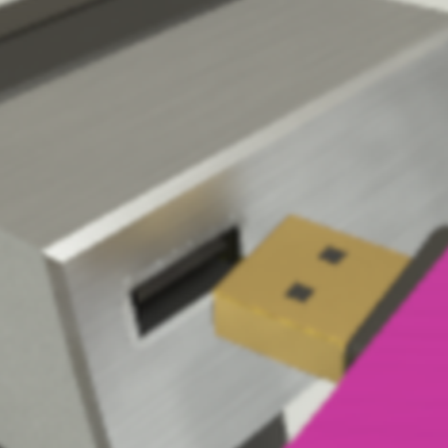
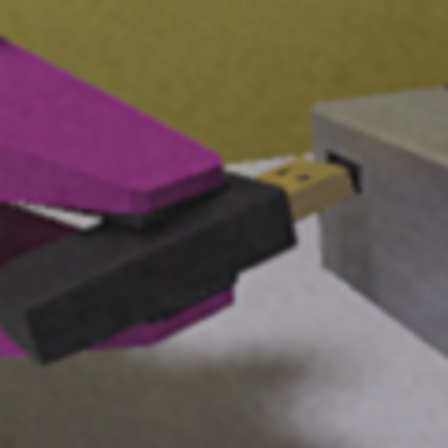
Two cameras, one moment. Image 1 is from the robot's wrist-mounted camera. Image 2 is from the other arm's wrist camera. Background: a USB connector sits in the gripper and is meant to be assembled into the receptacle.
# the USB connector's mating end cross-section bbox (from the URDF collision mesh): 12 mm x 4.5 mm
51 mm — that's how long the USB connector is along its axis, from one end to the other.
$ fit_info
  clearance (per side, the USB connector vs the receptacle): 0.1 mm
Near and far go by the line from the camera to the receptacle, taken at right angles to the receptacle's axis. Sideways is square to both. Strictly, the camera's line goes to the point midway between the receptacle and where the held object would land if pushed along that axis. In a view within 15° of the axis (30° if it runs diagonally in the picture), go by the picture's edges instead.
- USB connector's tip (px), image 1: (251, 271)
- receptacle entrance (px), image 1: (189, 279)
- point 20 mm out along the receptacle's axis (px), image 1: (389, 370)
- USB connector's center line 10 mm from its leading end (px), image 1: (366, 315)
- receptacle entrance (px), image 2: (343, 171)
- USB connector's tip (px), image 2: (326, 175)
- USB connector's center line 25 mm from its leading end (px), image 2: (182, 240)
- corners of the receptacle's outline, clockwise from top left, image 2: (326, 148), (360, 164), (361, 195), (327, 177)
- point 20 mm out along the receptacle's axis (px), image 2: (218, 193)
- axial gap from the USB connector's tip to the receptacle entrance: 4.1 mm
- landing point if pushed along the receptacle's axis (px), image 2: (351, 171)
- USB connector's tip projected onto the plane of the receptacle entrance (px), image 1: (215, 255)

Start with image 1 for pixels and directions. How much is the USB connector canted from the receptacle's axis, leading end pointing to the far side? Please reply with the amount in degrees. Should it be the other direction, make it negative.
-15.2

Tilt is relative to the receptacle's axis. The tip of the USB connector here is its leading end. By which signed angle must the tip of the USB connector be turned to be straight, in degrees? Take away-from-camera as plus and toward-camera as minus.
+15.2°

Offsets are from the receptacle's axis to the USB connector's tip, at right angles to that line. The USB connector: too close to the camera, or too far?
Too far

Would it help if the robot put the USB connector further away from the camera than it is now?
No

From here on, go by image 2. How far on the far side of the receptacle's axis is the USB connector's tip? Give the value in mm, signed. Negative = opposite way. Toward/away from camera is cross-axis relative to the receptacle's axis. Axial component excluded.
-3.1
